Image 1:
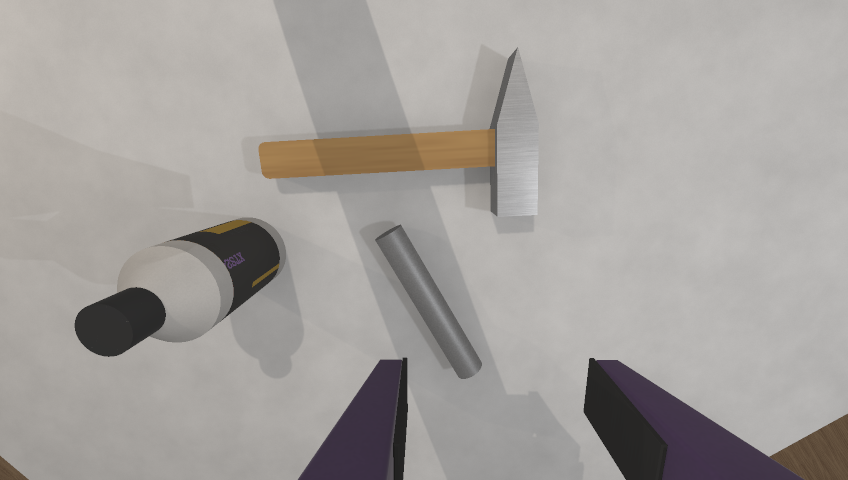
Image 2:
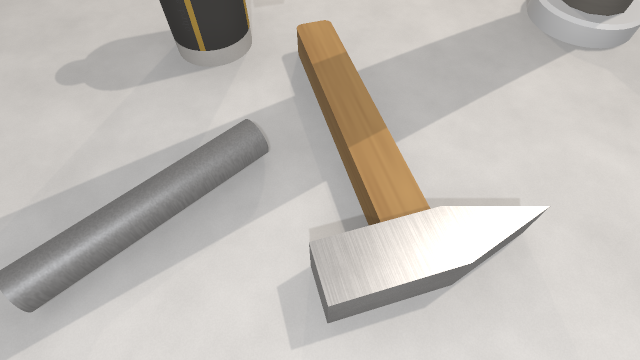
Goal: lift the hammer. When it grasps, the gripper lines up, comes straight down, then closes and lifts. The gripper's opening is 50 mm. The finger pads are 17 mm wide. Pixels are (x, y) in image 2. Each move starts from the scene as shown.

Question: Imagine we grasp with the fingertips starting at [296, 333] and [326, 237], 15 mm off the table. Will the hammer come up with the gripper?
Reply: No.

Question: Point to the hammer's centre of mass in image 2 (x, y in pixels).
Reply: [403, 240]

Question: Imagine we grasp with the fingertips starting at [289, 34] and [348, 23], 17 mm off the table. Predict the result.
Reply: It swings in the fingers, since they grip too far from its center of mass.
